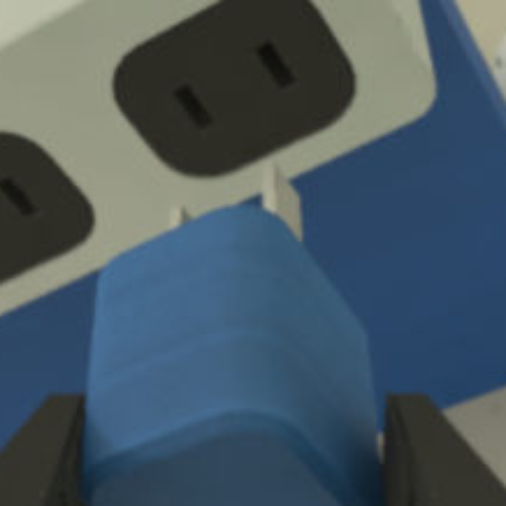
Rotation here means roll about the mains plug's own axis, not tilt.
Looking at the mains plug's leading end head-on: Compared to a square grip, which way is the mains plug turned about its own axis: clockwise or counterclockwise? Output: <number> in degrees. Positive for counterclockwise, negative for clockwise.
-31
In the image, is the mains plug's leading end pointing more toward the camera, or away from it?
Away
